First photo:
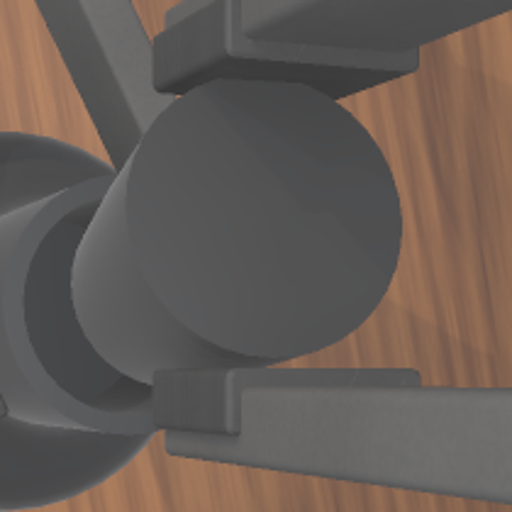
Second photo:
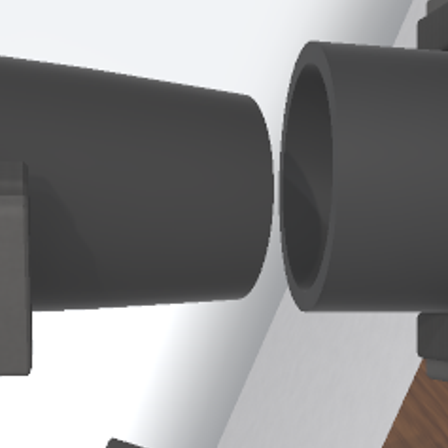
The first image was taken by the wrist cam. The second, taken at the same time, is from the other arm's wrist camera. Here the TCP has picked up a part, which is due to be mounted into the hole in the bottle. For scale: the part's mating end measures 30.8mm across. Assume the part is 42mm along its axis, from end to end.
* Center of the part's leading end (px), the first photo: [170, 287]
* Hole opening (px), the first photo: [131, 304]
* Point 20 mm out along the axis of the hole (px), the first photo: [178, 297]
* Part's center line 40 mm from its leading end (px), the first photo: [263, 217]
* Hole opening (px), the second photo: [305, 177]
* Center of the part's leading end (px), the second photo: [238, 197]
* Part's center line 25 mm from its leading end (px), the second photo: [49, 188]
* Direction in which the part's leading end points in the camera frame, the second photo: [0.88, 0.01, 0.47]
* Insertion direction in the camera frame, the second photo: [0.95, 0.01, 0.32]
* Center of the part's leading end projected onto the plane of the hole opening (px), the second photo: [306, 199]
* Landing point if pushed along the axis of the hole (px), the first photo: [148, 291]
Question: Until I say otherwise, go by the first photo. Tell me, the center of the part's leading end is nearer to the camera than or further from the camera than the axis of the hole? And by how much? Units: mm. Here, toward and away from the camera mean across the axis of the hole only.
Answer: Further, 2.8 mm
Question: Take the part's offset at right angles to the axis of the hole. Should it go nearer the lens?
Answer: Yes
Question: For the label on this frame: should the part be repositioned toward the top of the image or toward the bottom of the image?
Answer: Bottom
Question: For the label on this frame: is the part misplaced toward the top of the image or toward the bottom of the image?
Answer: Top
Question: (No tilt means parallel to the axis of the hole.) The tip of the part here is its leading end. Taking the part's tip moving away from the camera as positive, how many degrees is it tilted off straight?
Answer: 3°
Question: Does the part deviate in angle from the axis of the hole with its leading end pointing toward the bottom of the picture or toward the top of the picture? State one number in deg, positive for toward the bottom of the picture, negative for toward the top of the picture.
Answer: 9
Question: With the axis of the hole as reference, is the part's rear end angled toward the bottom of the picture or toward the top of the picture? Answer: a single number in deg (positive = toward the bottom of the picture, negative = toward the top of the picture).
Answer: -9
